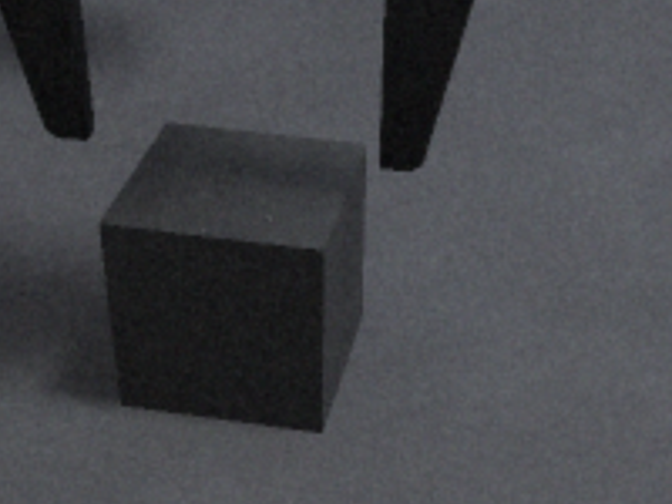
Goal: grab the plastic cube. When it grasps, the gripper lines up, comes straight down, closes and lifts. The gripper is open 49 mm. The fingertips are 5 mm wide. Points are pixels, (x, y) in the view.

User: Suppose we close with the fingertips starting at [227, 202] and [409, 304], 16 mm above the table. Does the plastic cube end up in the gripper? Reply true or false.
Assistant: false
